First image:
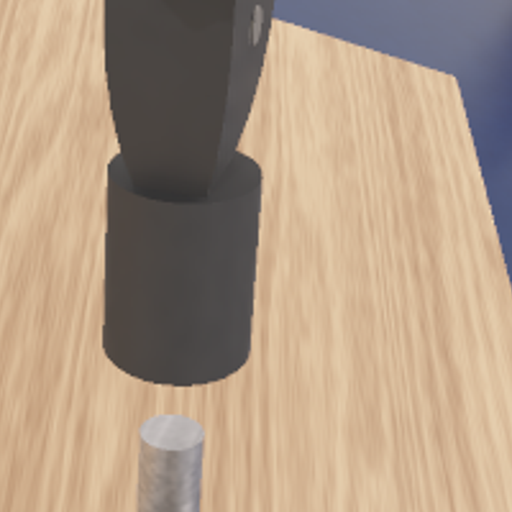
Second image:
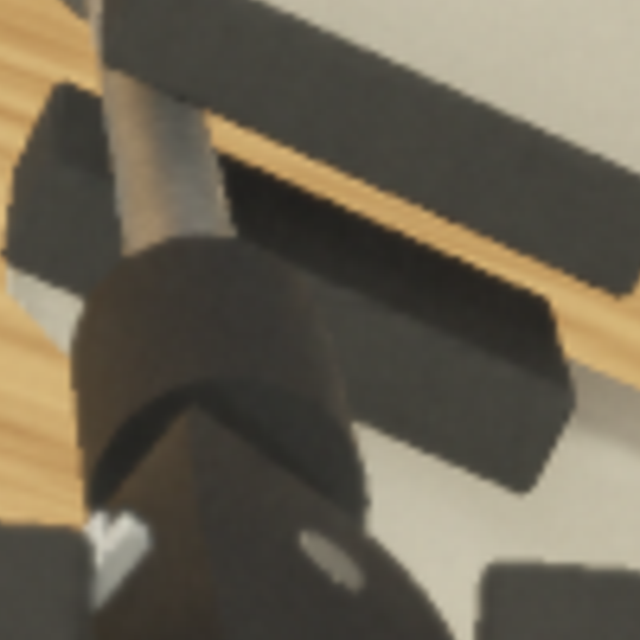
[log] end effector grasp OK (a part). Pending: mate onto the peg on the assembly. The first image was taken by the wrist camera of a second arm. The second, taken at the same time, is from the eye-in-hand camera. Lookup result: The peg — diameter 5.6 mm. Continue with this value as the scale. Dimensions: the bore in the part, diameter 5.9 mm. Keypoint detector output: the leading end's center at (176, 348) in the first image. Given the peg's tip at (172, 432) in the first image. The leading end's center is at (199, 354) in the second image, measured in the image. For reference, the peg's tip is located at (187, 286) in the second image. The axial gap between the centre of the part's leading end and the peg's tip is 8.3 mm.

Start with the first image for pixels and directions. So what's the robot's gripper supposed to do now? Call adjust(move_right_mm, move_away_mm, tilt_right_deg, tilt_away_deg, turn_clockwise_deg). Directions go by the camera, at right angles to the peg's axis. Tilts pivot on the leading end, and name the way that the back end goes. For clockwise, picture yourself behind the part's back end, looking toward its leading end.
adjust(0.0, -0.1, 0, 0, 0)
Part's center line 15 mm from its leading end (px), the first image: (184, 188)
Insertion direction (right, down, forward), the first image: [-0.02, 0.91, 0.42]
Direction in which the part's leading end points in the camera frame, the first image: [-0.02, 0.91, 0.41]
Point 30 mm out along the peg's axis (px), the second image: (240, 563)
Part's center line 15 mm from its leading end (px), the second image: (225, 493)
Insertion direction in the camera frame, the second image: [-0.08, -0.23, 0.97]
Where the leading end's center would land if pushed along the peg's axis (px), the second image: (186, 286)
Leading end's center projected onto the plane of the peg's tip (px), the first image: (171, 431)
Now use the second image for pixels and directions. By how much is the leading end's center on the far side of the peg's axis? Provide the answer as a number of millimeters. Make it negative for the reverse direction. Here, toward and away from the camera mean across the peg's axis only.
0
